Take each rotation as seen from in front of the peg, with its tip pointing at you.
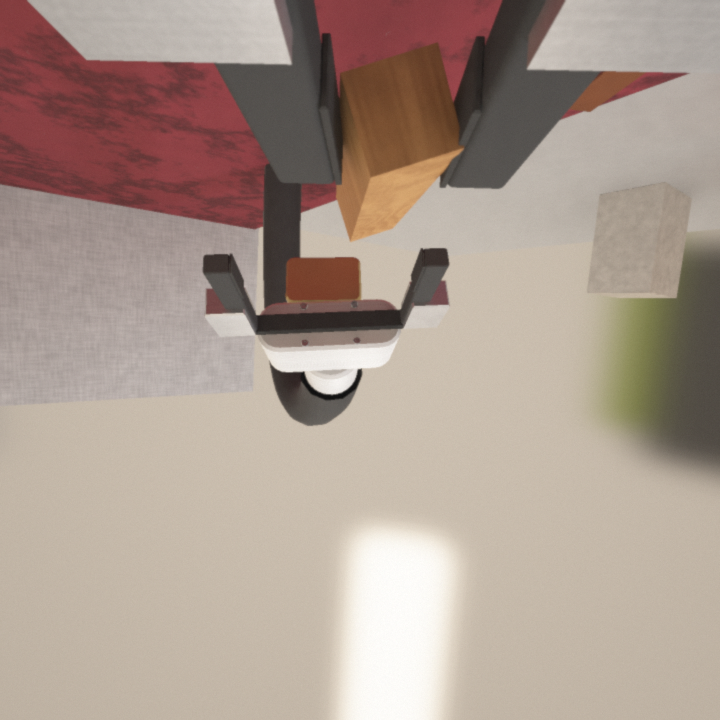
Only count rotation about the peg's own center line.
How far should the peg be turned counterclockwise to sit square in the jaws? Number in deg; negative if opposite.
20

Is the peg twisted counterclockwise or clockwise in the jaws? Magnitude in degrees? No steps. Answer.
20° clockwise
